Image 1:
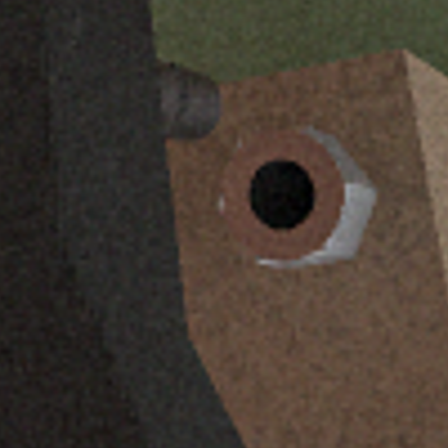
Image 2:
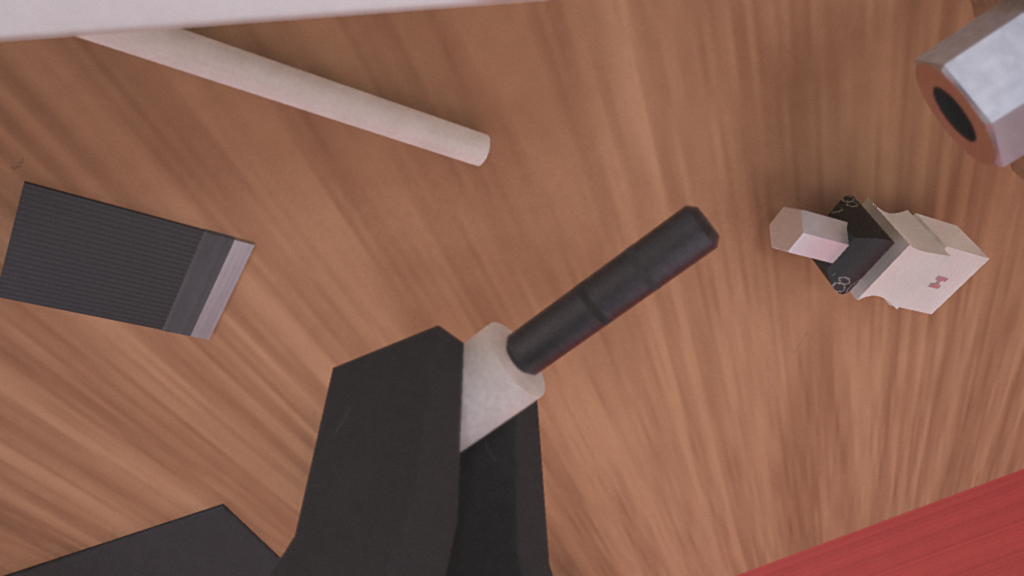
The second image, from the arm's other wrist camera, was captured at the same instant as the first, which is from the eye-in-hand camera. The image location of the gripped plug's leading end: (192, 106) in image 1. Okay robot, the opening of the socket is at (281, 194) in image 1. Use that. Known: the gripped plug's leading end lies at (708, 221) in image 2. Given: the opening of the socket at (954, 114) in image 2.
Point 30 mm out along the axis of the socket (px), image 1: (179, 170)
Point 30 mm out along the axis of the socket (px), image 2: (709, 270)
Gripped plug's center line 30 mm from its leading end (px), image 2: (517, 358)
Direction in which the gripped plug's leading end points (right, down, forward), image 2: [0.76, -0.57, -0.30]
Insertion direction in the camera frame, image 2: [0.79, -0.54, -0.29]
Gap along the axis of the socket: 27.1 mm
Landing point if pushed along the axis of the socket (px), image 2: (920, 81)
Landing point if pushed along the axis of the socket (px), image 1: (281, 137)

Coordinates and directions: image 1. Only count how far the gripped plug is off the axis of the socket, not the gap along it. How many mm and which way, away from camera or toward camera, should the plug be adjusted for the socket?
1.5 mm toward the camera.

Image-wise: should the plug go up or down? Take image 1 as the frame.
Down

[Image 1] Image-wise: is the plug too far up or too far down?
Too far up

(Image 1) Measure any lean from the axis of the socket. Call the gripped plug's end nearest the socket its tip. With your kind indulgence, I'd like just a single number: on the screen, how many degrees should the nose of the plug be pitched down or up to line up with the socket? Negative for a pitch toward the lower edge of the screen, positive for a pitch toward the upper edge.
-2°

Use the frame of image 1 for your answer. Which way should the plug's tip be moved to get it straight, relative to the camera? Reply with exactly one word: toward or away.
away

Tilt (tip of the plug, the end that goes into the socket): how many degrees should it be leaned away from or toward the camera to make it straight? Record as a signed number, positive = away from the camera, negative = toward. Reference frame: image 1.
2°
